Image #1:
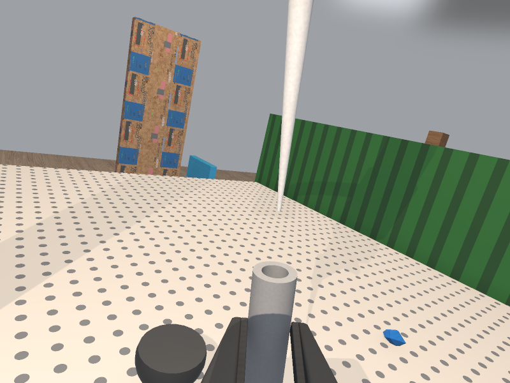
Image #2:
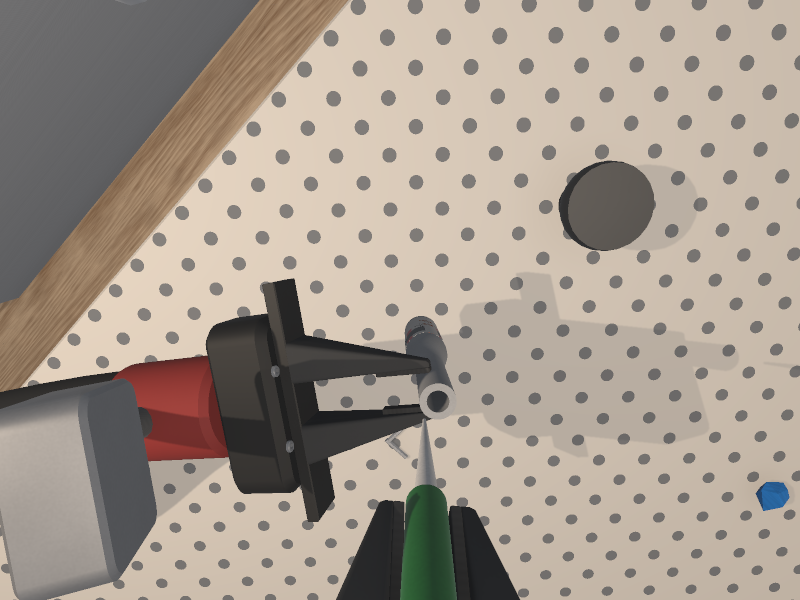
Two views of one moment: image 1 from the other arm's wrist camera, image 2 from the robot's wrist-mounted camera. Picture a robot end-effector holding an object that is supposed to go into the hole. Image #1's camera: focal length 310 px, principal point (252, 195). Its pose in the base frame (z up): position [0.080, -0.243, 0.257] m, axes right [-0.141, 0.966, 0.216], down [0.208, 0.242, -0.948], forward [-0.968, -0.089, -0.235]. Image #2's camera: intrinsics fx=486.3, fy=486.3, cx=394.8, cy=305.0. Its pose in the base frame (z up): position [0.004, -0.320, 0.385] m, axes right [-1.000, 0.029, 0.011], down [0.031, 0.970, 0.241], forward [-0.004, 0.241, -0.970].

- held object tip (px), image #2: (424, 420)
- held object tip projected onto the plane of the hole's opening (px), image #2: (421, 399)
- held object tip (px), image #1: (278, 210)
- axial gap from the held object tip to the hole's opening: 22 mm
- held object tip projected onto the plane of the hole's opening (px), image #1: (270, 280)
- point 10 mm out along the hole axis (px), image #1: (278, 242)
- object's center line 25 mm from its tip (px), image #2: (425, 450)
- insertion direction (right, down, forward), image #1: [-0.09, 0.97, 0.24]
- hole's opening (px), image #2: (438, 401)
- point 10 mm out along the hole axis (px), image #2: (440, 410)
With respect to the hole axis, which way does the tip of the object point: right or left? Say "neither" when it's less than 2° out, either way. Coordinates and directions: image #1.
neither
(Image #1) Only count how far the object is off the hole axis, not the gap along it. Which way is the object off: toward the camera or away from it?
Toward the camera, 6 mm.
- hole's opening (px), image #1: (275, 271)
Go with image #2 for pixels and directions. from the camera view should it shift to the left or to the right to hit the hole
to the right
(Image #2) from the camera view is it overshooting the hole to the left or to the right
to the left
